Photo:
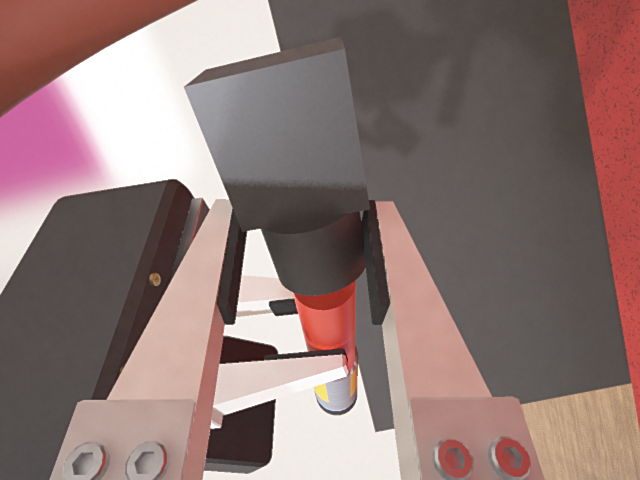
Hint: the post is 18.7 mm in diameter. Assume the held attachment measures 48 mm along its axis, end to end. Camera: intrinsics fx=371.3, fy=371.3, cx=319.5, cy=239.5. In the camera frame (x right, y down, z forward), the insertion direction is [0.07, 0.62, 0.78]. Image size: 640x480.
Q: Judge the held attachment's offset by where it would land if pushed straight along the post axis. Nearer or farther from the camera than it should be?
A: nearer
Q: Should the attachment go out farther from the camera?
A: Yes
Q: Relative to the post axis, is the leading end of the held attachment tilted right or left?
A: right
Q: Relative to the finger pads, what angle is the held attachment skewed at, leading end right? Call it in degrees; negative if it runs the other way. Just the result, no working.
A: 14
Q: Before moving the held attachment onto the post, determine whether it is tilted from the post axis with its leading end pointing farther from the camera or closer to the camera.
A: closer
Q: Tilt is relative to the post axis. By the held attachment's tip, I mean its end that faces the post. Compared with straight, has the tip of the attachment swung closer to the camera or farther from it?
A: closer
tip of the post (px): [323, 281]
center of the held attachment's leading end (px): [322, 263]
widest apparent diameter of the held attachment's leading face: 91 px
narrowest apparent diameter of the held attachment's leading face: 57 px
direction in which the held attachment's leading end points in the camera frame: [0.21, 0.80, 0.57]
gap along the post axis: 1.4 cm
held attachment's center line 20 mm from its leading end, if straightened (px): [316, 210]
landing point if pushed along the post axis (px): [325, 291]
